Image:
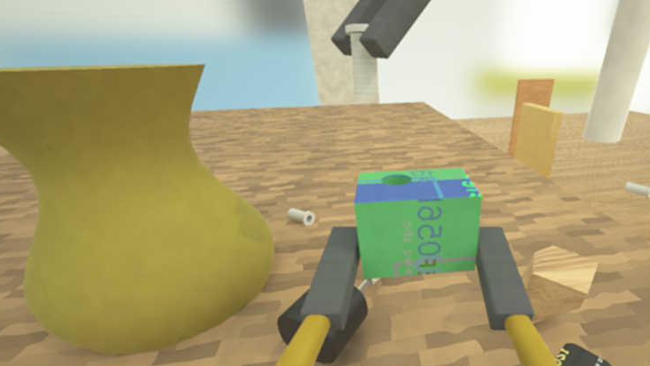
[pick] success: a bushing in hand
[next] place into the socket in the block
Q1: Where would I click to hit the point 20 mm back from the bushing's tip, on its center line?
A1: (363, 33)
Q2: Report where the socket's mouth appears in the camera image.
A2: (396, 179)
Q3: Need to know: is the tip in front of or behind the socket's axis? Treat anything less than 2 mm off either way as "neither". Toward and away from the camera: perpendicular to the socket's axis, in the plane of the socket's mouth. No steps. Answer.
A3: Behind
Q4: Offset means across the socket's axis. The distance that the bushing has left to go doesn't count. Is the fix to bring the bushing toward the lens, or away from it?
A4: Toward the lens, 30.2 mm.
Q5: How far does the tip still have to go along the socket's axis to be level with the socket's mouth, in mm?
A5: 22.1 mm
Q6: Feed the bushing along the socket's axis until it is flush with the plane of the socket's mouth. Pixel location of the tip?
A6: (371, 154)
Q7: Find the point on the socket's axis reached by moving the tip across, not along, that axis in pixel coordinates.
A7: (393, 107)
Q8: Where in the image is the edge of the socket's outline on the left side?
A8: (381, 180)
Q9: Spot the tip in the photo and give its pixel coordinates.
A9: (366, 96)
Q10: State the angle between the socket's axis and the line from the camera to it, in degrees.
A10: 69°
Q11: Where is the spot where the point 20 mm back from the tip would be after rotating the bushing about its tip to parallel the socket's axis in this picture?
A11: (361, 32)
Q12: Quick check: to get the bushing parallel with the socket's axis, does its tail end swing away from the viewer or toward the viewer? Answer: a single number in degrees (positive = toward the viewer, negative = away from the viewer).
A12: 6
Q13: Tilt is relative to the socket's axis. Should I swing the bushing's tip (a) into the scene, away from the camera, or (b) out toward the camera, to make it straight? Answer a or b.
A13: a
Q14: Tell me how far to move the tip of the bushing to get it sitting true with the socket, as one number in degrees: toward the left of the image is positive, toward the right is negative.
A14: -2°
